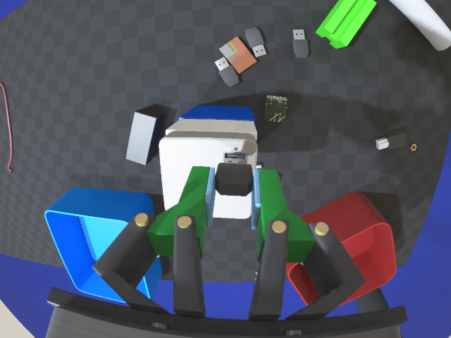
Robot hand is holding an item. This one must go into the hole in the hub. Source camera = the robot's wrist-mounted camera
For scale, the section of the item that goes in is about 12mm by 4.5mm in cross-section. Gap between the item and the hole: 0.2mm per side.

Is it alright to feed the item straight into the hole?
Yes. It's lined up and straight, so push it straight in.
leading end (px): (235, 162)
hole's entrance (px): (235, 157)
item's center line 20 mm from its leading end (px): (234, 177)
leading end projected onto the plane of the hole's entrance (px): (235, 157)
